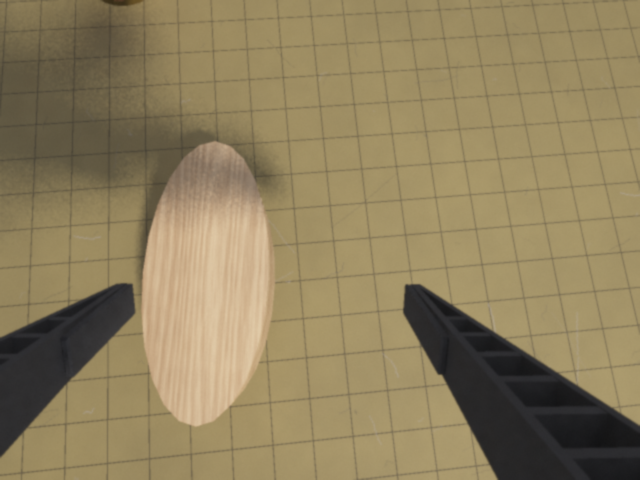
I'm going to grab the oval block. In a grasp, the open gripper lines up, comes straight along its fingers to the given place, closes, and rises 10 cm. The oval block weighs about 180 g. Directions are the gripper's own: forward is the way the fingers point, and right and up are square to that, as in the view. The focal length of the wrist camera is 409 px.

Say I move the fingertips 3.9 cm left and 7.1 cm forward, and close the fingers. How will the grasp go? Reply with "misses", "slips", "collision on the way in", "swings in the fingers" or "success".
misses

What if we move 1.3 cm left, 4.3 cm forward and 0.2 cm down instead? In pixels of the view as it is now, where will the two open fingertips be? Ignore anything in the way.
(144, 262) and (347, 263)

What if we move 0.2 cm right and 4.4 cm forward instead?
(181, 257) and (382, 258)

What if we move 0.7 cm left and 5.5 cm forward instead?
(168, 250) and (358, 251)

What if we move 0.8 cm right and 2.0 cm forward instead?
(181, 276) and (413, 277)

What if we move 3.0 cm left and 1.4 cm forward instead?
(60, 282) and (307, 283)

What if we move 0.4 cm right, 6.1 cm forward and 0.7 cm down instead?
(198, 261) and (380, 262)

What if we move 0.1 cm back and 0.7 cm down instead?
(136, 321) and (402, 321)

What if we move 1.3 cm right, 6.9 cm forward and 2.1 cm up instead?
(219, 198) and (399, 200)
